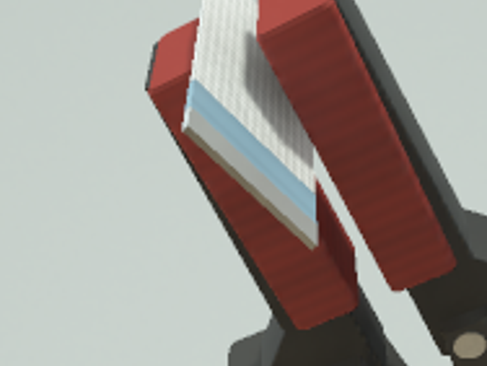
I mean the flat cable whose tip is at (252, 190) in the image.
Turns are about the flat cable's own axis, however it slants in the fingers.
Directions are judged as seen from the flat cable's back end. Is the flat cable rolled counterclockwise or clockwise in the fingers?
clockwise
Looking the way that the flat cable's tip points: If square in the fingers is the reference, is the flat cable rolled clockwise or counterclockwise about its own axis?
clockwise
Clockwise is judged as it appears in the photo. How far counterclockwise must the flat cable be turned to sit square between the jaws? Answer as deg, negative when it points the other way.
-16
